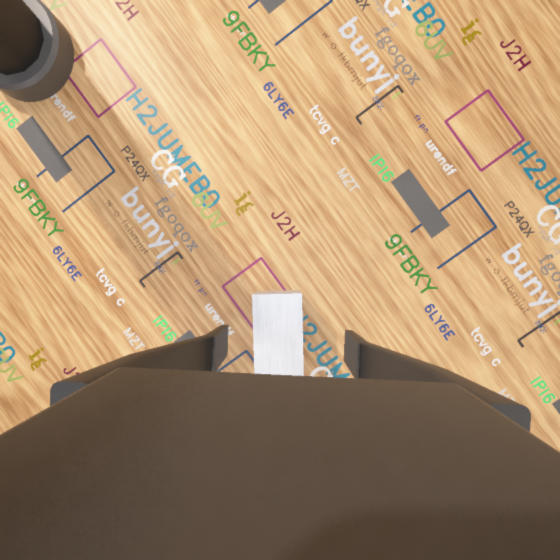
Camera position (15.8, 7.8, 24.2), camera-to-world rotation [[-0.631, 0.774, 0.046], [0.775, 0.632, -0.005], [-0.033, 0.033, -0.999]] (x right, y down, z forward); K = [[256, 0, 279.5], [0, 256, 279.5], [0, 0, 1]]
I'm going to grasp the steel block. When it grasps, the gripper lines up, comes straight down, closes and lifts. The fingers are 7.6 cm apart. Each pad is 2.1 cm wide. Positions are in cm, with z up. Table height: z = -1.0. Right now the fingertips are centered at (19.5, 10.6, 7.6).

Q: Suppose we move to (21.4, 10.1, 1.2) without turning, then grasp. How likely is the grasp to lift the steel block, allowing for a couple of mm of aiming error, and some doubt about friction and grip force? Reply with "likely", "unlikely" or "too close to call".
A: likely

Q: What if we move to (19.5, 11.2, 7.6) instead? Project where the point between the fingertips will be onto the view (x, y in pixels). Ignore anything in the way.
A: (293, 348)

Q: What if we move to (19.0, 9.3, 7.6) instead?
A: (275, 322)

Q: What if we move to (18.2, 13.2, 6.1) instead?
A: (325, 345)

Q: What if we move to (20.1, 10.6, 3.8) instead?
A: (281, 334)
